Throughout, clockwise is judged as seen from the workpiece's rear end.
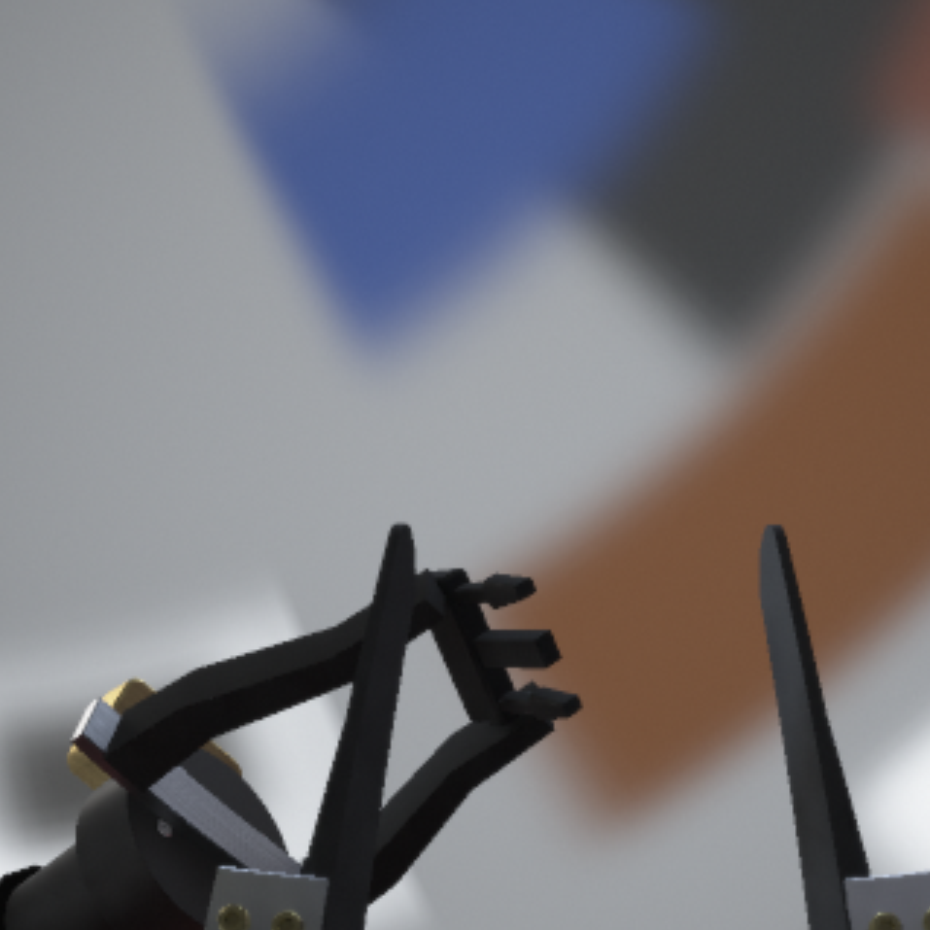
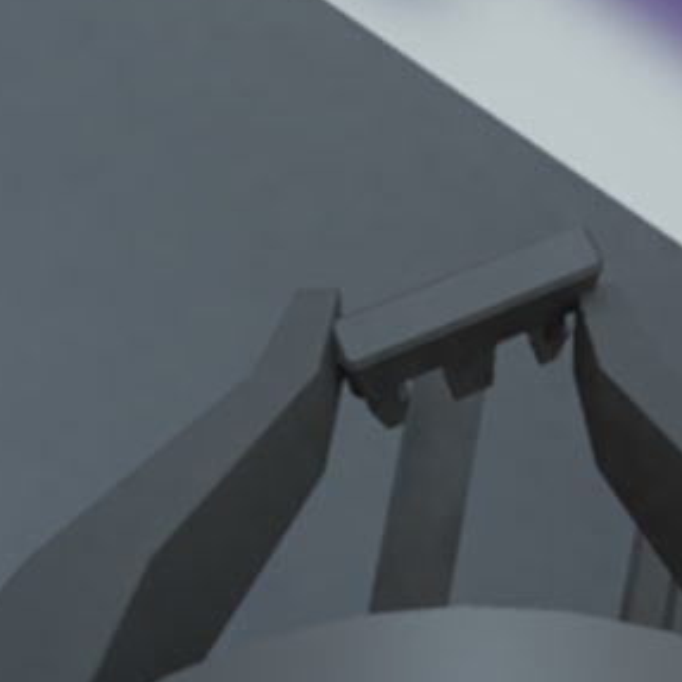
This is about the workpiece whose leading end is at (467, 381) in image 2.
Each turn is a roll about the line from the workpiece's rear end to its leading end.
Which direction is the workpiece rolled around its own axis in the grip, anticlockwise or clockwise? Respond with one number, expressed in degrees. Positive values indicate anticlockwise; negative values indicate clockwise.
23
